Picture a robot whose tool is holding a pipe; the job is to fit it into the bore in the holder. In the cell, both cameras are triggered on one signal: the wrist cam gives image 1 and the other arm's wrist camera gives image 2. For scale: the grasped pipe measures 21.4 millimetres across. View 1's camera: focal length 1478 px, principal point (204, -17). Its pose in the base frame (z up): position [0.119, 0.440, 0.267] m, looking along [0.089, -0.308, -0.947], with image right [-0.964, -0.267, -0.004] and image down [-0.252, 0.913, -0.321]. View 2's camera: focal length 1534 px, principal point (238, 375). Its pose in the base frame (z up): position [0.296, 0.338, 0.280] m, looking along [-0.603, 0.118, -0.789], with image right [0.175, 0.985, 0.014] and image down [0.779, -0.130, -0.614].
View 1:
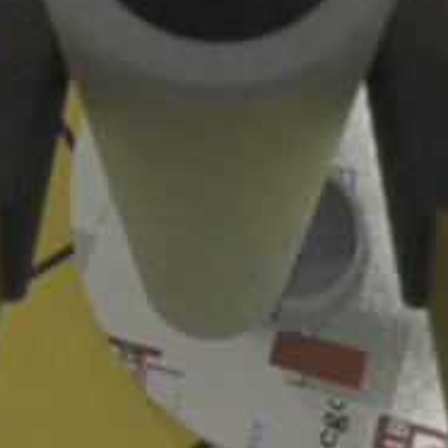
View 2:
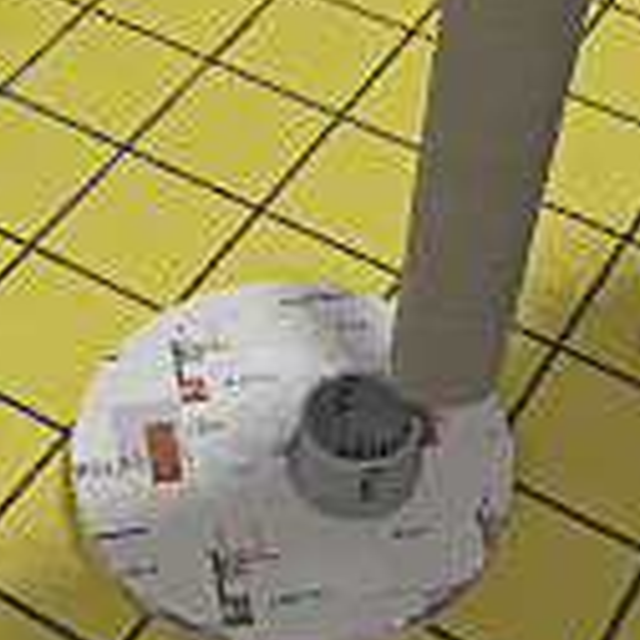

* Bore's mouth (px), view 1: (290, 230)
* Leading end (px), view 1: (213, 264)
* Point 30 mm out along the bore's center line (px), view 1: (301, 196)
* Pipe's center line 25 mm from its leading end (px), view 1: (214, 236)
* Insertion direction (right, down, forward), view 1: [0.00, 0.32, 0.95]
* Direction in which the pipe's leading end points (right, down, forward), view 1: [0.00, 0.32, 0.95]
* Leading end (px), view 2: (444, 363)
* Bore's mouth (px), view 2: (359, 417)
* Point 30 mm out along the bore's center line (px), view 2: (371, 324)
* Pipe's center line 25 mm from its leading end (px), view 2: (462, 275)
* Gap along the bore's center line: 27 mm
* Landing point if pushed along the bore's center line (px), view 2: (428, 447)
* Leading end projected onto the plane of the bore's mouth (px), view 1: (213, 288)
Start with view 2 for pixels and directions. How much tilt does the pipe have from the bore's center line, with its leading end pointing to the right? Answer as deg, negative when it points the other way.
0
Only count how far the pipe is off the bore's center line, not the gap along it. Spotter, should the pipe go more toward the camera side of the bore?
No
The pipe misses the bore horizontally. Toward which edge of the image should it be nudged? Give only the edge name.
left
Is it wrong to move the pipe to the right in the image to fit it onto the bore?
Yes
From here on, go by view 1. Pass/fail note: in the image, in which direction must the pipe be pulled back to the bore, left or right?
Right
